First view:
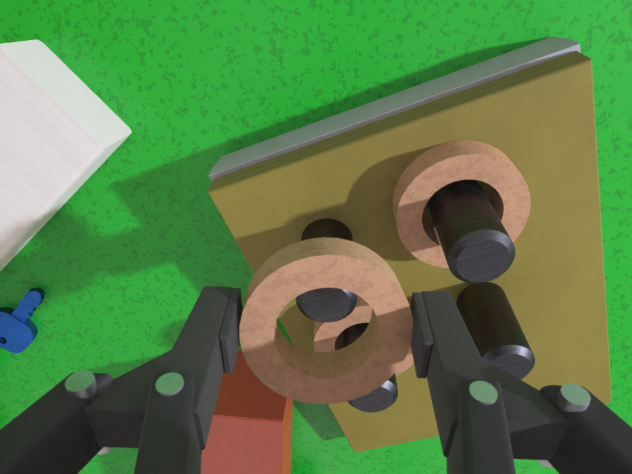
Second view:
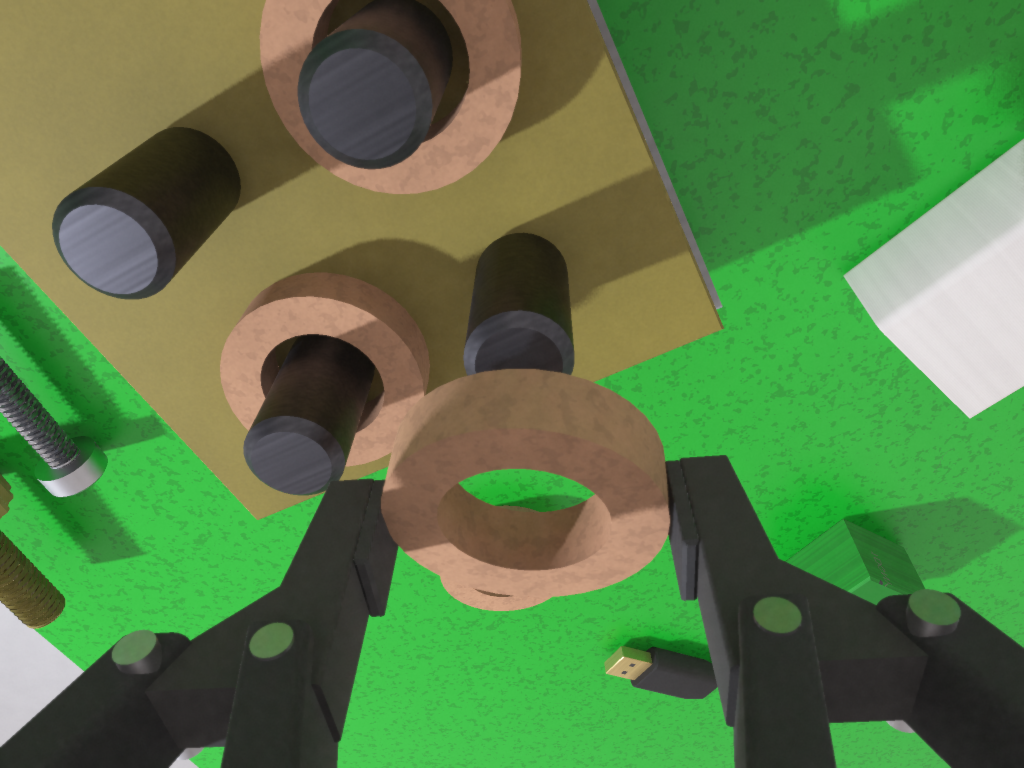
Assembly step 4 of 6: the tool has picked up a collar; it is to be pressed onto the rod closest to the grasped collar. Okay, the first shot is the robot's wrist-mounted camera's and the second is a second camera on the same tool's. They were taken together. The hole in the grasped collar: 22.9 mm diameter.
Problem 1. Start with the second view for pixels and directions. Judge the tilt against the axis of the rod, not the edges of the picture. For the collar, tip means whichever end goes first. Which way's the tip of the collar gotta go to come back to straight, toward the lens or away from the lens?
Away
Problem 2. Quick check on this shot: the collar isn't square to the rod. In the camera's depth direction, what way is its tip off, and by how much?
Toward the camera, 12.2°
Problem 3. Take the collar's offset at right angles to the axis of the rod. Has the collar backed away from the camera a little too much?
Yes
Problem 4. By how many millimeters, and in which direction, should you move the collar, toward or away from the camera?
8.4 mm toward the camera
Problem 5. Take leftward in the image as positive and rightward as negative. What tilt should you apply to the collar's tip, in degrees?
2.8°
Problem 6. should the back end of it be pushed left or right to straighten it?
right
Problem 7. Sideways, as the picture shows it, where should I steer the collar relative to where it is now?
Further left
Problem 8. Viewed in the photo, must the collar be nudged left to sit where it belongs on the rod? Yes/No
Yes
